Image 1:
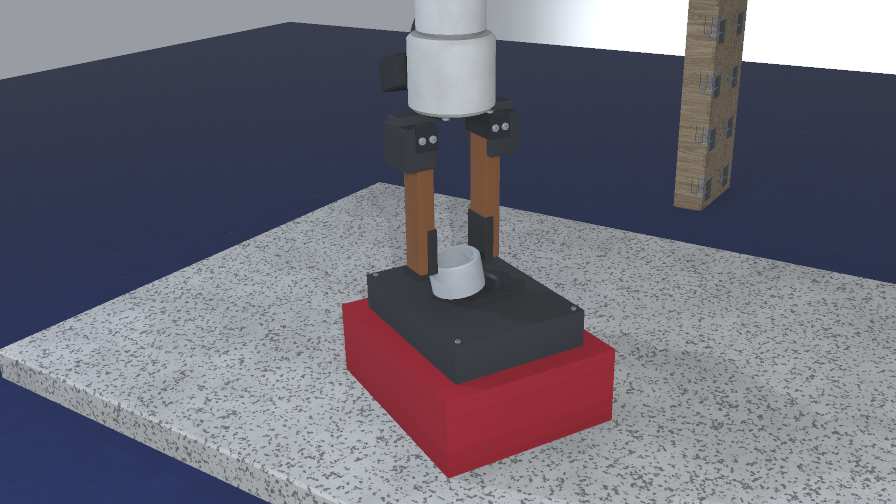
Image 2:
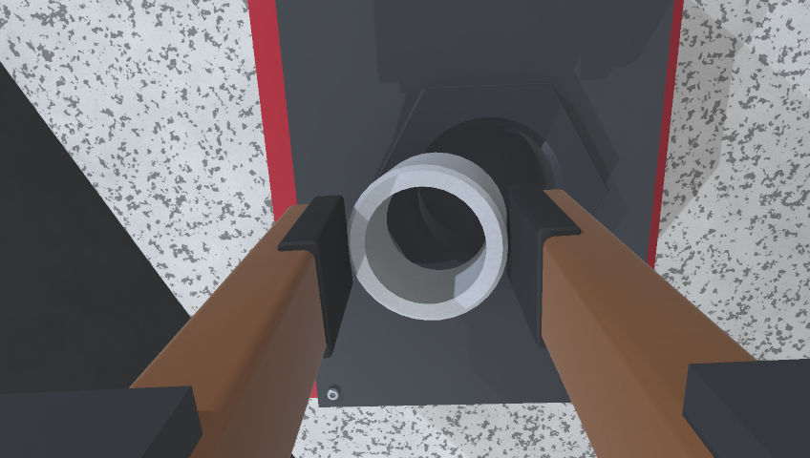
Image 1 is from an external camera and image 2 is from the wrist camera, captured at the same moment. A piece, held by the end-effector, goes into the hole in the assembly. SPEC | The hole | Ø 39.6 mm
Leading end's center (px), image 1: (458, 285)
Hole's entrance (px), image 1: (471, 282)
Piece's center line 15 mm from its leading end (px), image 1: (455, 268)
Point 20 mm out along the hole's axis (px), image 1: (471, 258)
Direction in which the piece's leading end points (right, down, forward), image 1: [0.18, 0.89, 0.42]
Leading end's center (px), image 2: (436, 221)
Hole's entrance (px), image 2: (486, 194)
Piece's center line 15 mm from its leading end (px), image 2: (429, 236)
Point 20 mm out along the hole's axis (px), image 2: (497, 212)
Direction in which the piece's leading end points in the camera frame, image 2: [0.18, -0.26, 0.95]
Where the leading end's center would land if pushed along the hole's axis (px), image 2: (436, 218)
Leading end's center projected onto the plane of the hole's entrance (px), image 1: (458, 290)

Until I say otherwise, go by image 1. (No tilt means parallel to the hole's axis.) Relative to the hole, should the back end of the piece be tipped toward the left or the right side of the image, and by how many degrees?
Toward the right side, 9 degrees

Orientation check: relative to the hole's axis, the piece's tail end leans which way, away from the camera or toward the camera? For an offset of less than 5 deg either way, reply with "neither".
neither

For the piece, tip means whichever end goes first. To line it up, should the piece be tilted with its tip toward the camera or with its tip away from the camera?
Tilt it 3° with its tip toward the camera.

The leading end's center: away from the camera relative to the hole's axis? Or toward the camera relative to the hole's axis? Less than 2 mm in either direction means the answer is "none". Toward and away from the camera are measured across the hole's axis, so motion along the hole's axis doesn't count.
Toward

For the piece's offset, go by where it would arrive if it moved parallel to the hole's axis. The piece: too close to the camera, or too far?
Too close

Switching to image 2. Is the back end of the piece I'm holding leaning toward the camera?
Yes.

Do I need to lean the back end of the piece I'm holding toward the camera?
No.
